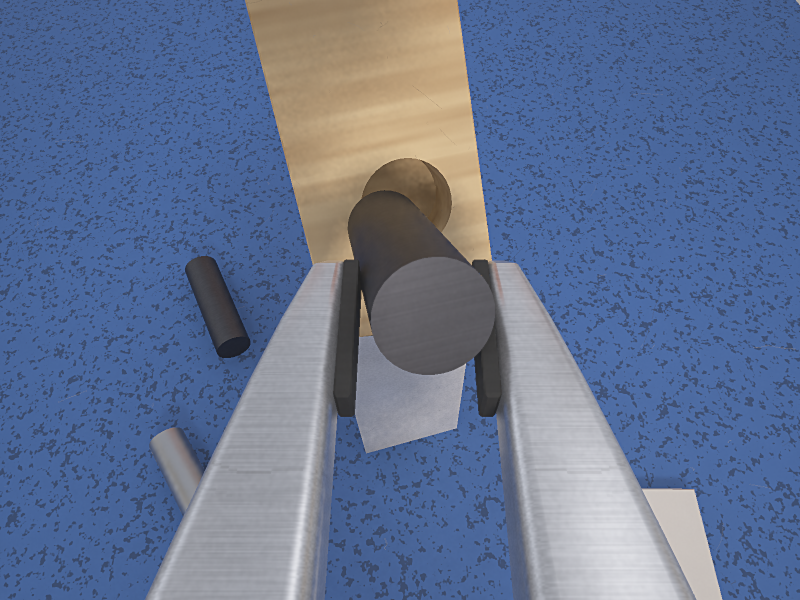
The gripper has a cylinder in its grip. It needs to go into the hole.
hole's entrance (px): (407, 205)
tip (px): (385, 227)
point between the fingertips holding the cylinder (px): (415, 272)
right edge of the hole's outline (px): (451, 203)
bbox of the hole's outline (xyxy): [361, 158, 451, 250]
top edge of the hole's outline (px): (407, 158)
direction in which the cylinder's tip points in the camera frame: [-0.15, -0.33, 0.93]
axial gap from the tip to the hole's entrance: 4.4 mm
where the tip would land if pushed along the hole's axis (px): (382, 223)
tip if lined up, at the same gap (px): (410, 209)
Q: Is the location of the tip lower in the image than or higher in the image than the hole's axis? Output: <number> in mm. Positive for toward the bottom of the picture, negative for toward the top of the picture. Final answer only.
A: 4.0
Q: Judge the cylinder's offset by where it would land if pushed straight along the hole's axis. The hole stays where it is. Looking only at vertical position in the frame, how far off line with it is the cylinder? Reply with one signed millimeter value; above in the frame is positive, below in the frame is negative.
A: -4.0 mm
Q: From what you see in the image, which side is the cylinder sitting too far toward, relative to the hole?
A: The left
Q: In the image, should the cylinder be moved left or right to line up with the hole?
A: Right
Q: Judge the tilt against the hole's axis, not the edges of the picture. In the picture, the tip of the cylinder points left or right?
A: right
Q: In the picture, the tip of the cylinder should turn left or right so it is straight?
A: left
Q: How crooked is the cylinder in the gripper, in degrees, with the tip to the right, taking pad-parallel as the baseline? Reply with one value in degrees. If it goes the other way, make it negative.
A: -9
